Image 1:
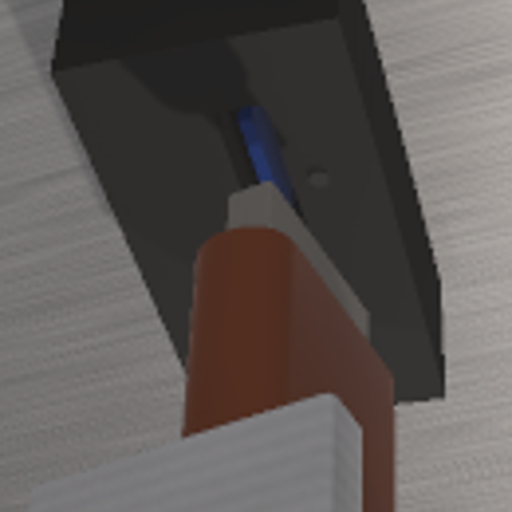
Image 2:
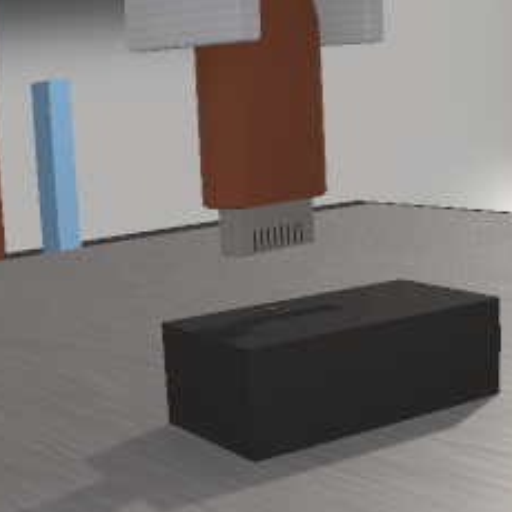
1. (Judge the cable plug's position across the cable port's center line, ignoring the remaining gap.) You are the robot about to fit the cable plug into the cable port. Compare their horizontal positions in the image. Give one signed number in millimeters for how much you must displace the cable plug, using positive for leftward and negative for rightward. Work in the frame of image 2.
-2.8 mm

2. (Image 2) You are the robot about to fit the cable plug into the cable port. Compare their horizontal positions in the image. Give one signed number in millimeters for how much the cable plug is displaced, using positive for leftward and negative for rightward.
+2.8 mm

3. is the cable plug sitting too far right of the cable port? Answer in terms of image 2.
no

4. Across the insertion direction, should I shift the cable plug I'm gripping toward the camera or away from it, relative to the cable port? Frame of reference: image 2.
I should shift it toward the camera.
